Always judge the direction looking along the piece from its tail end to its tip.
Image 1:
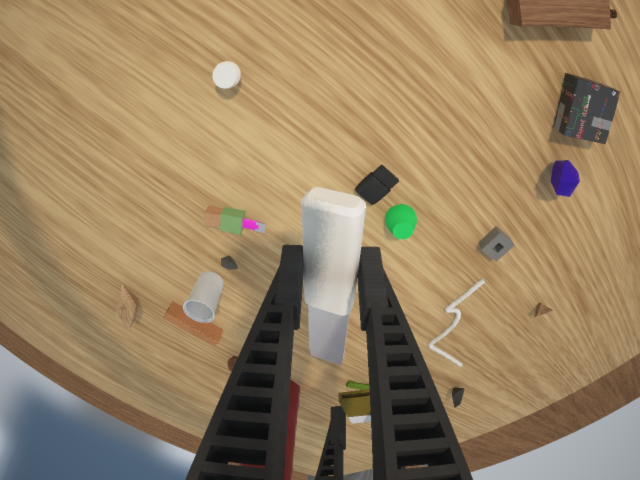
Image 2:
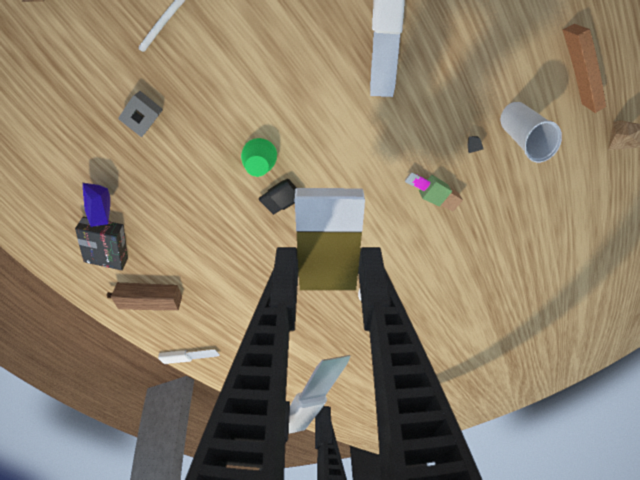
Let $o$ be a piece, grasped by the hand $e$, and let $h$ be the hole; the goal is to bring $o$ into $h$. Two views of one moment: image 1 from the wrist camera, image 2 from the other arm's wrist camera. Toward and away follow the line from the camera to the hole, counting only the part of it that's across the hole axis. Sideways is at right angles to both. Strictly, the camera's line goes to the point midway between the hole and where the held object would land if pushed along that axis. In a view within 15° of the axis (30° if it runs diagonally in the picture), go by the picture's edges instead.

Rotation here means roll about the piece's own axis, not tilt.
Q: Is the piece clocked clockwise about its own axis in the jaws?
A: yes
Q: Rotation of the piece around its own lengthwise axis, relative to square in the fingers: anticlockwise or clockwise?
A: clockwise
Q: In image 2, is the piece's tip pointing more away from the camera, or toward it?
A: toward
